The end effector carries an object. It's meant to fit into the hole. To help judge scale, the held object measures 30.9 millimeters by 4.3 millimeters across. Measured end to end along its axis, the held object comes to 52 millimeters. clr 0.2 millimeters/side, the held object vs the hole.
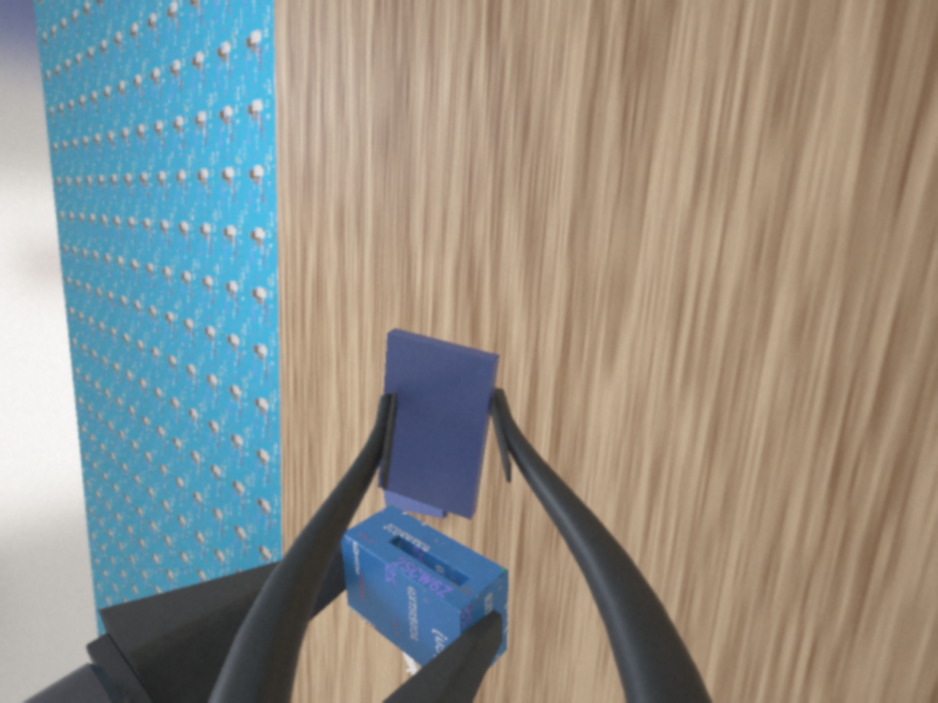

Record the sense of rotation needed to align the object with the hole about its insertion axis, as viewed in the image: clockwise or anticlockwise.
clockwise
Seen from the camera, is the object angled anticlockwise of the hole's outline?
Yes
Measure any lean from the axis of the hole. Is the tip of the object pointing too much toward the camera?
No
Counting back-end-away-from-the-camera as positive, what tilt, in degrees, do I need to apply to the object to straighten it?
6 degrees
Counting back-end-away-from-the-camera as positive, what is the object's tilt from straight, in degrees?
-6 degrees
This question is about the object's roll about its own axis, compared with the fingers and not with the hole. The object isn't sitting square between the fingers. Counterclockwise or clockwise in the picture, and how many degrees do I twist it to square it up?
Counterclockwise, 25°
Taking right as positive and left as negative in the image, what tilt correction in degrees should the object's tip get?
7°
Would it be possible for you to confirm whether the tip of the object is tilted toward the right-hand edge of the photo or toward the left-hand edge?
It is tilted toward the left-hand edge.
